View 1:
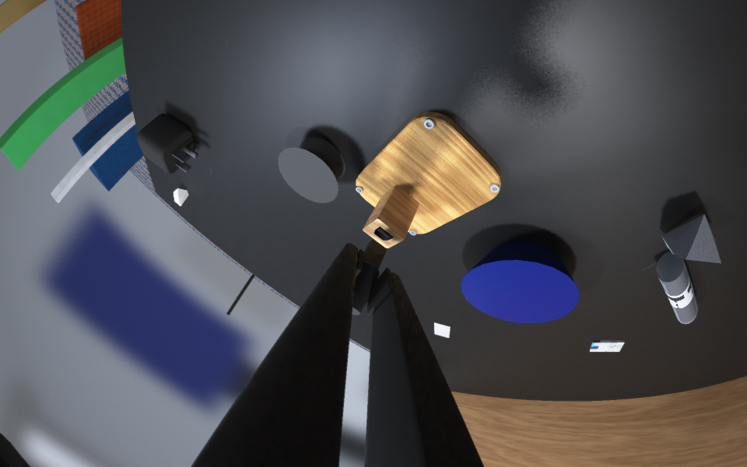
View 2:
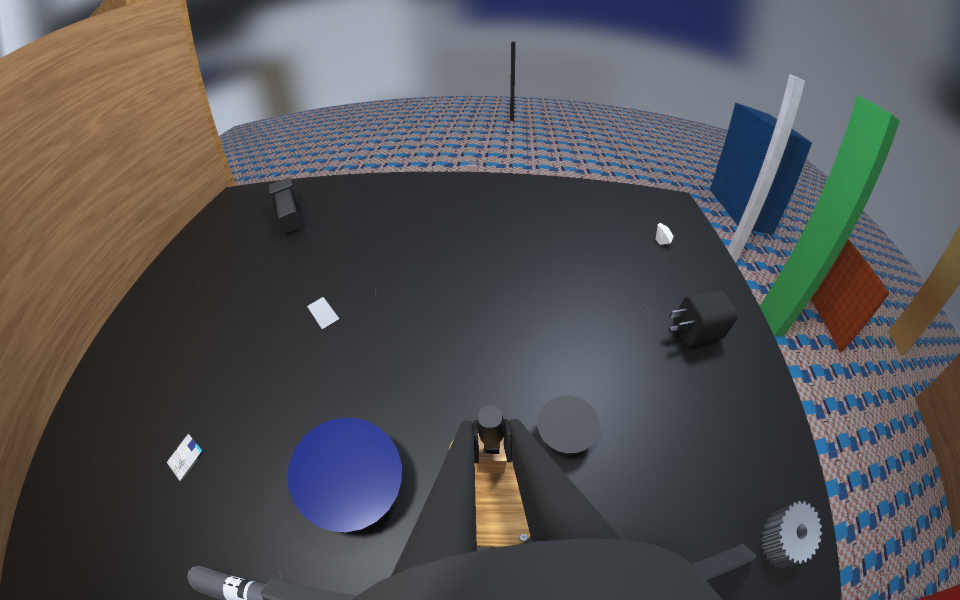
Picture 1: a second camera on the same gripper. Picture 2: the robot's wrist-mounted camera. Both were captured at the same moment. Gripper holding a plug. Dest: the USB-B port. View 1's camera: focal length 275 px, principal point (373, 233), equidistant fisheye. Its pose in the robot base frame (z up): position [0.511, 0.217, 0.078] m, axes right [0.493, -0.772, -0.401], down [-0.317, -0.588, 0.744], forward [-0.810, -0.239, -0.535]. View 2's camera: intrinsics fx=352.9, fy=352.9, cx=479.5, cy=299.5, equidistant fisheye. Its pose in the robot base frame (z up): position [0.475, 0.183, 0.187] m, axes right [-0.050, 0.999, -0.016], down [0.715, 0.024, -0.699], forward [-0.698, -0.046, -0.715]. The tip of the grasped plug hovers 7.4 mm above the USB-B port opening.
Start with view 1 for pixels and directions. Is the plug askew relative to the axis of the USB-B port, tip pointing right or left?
Left

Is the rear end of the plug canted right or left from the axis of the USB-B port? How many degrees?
2° right

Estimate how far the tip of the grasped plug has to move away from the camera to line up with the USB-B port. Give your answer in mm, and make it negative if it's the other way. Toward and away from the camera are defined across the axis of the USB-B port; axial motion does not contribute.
0
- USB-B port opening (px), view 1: (382, 234)
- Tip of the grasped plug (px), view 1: (376, 246)
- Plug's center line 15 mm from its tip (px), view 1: (363, 274)
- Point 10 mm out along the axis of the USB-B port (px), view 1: (374, 251)
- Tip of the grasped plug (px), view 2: (491, 442)
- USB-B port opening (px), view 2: (491, 447)
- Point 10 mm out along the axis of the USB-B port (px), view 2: (492, 440)
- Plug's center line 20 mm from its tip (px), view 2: (490, 427)
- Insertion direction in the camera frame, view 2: [0.02, 0.70, 0.71]
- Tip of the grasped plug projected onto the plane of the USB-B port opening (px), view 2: (491, 447)
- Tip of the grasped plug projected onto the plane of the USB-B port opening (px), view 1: (382, 234)

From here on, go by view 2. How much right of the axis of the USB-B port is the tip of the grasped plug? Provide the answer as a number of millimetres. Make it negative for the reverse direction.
0
